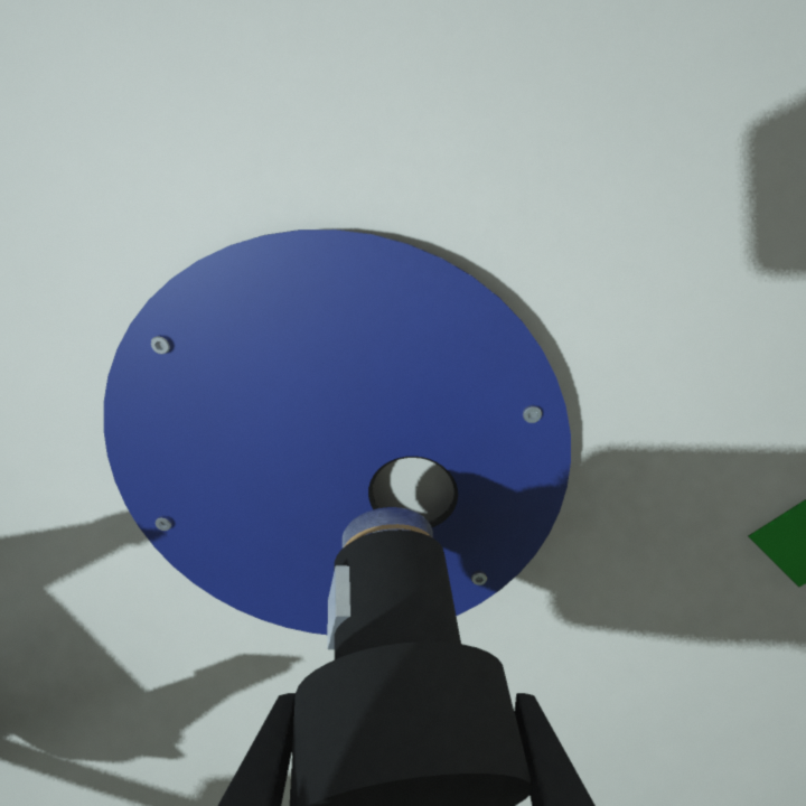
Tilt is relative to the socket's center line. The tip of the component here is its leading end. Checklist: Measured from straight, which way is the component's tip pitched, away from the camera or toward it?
The tip is pitched 16° toward the camera.
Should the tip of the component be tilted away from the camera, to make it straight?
Yes
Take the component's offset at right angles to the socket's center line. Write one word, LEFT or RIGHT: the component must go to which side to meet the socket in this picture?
RIGHT
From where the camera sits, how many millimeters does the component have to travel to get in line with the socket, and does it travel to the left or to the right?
5.2 mm, to the right
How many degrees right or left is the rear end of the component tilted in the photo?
10° right.
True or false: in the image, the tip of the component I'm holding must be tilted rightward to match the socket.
True
